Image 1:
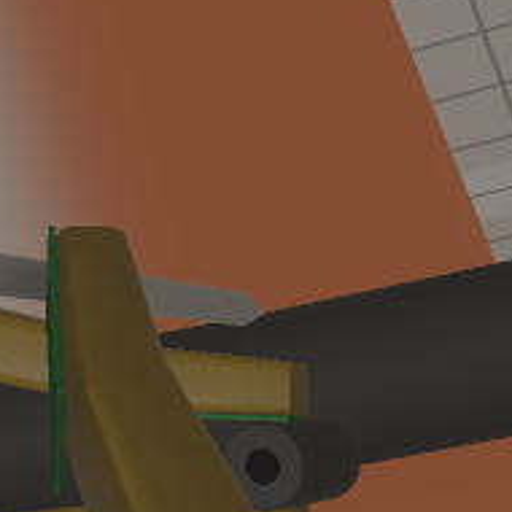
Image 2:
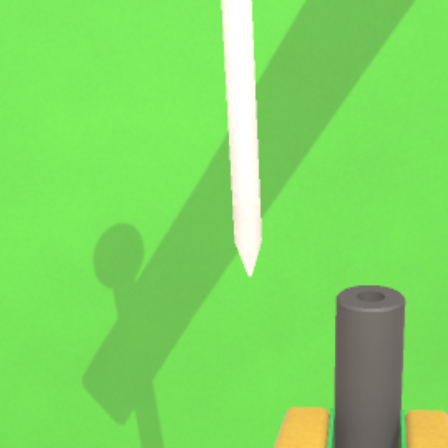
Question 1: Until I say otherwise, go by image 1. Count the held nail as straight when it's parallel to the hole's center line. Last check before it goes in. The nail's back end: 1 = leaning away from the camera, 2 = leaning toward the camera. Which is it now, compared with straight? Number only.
1

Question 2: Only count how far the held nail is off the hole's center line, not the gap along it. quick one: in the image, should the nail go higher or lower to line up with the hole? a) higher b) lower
b
